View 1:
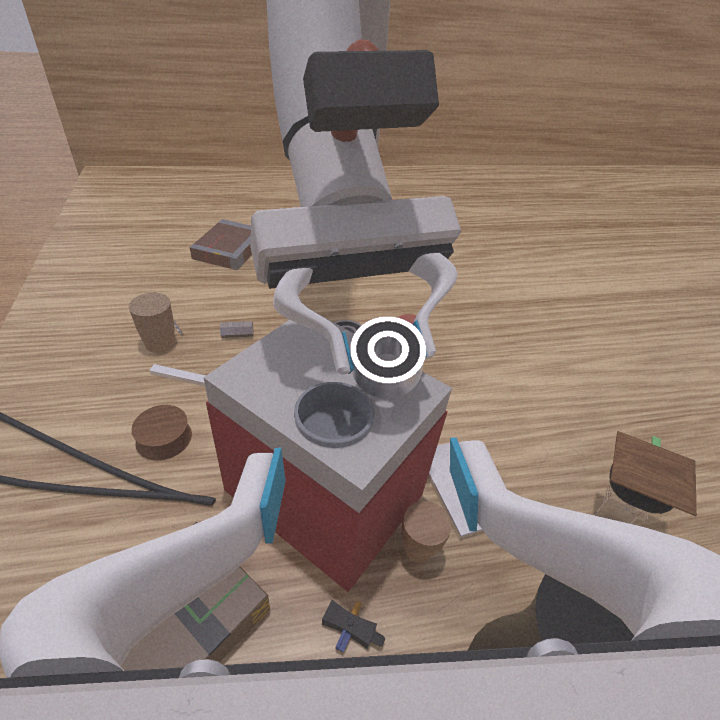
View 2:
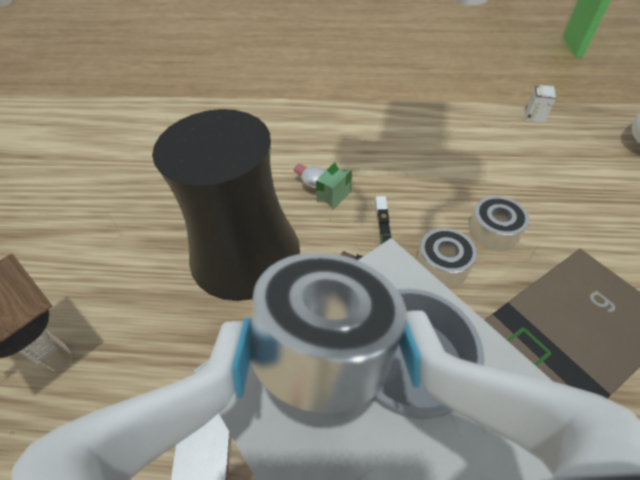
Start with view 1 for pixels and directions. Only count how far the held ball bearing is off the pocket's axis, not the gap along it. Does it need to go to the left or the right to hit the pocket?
left
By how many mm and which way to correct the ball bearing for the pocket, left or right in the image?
23.9 mm left
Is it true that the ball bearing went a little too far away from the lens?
Yes
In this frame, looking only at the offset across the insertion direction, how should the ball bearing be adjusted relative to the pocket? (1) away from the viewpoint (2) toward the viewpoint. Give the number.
2
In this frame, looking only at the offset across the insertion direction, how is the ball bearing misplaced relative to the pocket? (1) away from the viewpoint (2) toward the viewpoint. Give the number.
1
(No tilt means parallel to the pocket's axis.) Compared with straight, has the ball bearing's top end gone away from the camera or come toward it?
Toward
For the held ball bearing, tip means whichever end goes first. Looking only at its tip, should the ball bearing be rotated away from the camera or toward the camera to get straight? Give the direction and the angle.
Toward the camera, 20°
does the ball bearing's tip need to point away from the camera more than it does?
no
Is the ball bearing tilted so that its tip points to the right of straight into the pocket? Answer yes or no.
yes
